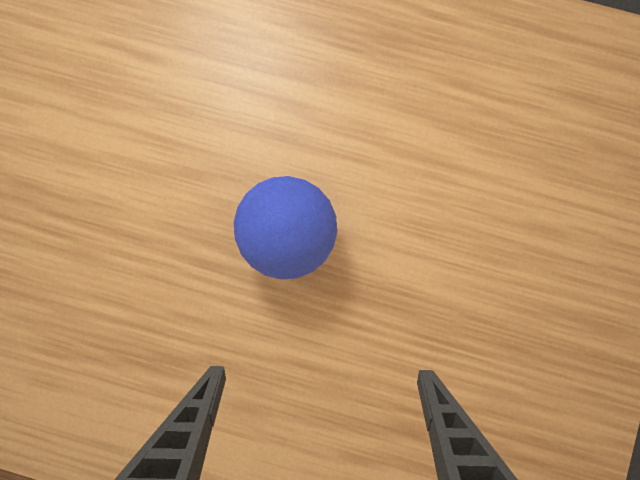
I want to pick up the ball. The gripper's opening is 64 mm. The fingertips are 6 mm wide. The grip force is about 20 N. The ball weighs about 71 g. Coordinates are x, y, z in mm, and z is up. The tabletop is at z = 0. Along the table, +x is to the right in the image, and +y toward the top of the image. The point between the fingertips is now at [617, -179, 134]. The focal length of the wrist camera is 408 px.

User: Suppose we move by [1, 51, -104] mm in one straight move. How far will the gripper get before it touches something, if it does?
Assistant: About 91 mm
